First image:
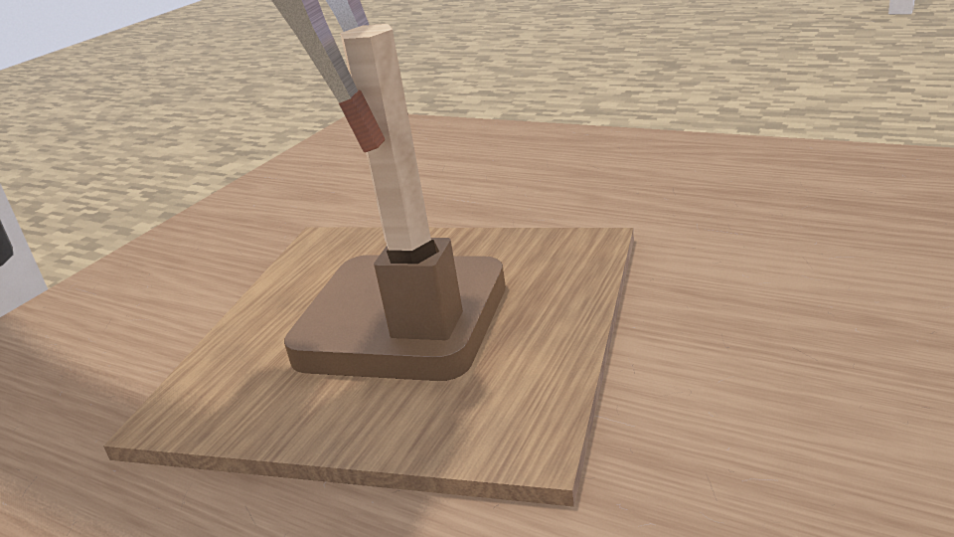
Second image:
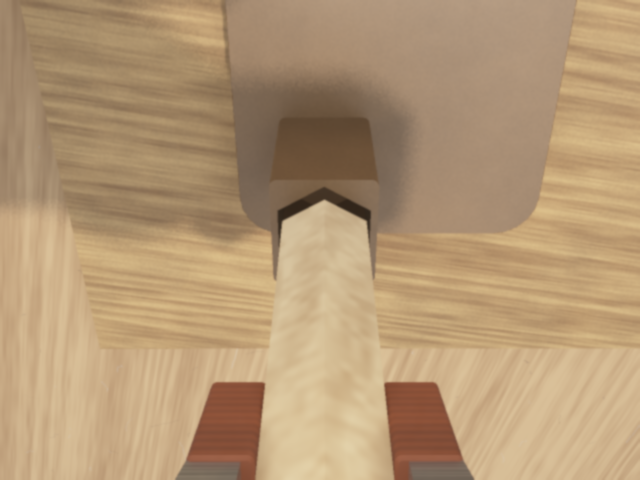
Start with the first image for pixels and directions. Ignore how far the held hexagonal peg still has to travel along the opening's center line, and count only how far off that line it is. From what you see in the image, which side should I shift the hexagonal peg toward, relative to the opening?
The right
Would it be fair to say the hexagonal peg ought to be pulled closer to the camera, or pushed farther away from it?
pulled
